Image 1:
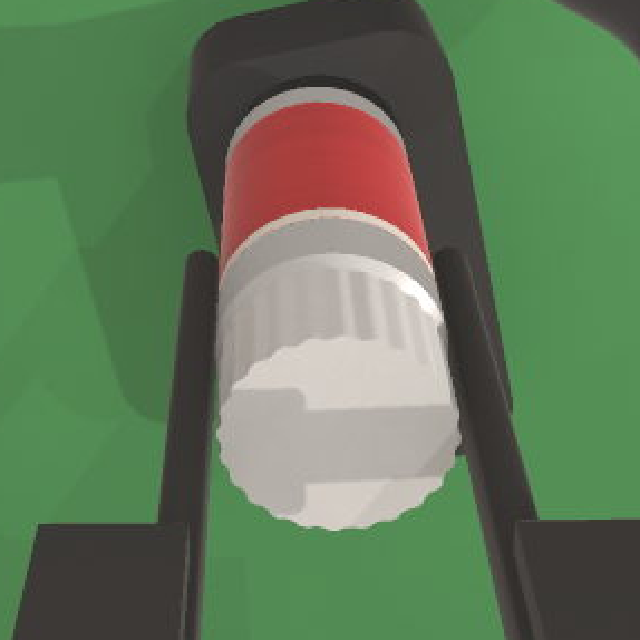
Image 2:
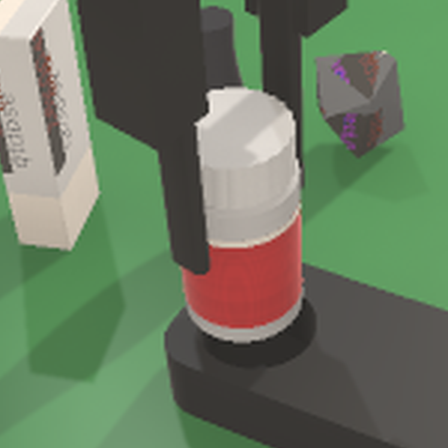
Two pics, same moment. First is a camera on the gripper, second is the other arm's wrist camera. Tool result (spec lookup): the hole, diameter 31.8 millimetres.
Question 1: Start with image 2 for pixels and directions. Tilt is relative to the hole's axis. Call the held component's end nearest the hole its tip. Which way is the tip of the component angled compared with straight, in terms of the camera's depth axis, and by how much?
Away from the camera, 3.2°
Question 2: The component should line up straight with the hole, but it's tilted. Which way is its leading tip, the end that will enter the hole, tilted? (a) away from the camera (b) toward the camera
a
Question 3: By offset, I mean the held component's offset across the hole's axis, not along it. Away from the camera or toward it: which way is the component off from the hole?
away
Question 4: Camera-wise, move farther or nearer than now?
Nearer
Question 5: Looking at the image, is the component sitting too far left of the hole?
Yes
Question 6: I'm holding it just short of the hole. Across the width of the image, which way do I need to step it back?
To the right.
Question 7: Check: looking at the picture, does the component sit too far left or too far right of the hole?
Too far left
